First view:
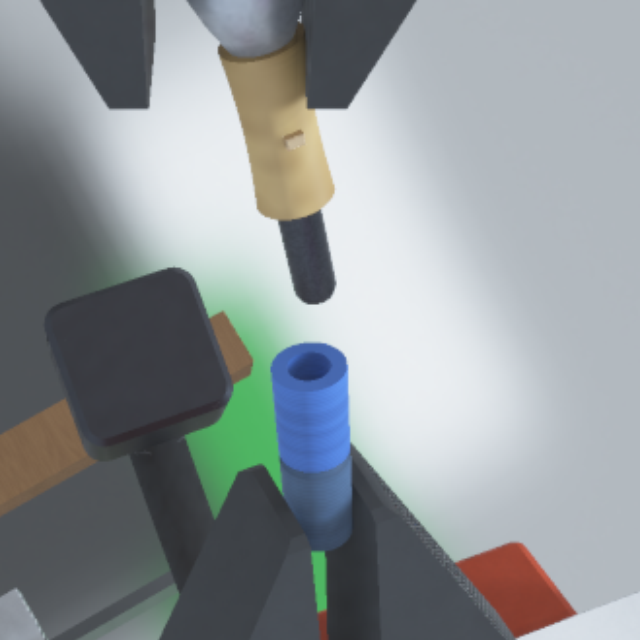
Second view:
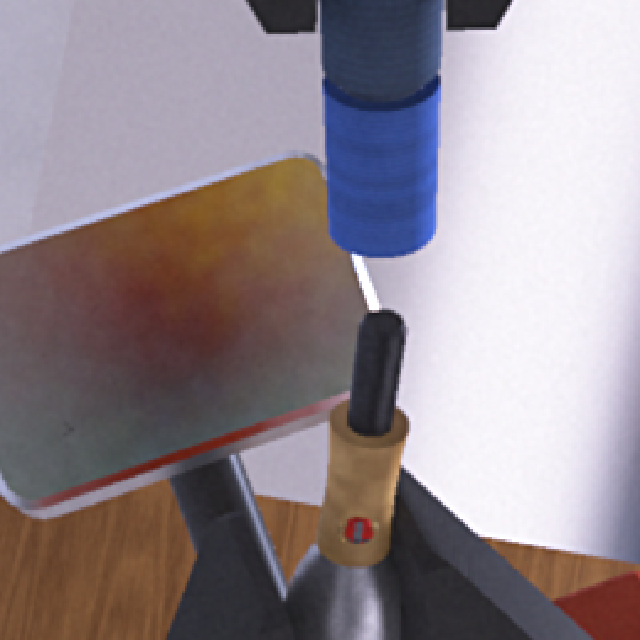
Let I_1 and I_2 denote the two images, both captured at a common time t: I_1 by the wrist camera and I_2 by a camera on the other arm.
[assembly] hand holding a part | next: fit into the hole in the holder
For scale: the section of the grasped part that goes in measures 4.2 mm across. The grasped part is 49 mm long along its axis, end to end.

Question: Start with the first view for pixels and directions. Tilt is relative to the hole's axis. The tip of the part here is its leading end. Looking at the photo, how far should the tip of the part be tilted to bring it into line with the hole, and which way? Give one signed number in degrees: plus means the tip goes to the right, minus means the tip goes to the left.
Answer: -8°

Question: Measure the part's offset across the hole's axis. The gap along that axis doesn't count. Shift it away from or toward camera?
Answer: Away

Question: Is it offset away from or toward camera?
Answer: Toward

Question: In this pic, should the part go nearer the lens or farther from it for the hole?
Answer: Farther

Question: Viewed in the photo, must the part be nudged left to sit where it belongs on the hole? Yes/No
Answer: Yes

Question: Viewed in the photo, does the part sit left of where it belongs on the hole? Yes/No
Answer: No
